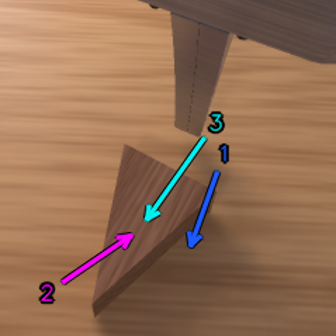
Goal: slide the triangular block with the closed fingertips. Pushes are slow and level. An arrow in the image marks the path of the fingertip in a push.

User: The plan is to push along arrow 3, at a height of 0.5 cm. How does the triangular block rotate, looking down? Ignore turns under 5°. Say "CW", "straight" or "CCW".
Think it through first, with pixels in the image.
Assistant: The push goes from (203, 138) to (147, 218).
In the image, it goes mostly down.
The center of mass is at (145, 217). Projected to the push's height, it's at (145, 222).
The push's line passes through the center of mass.
Pushing down, through the center of mass, slides it with almost no turn.
Answer: straight
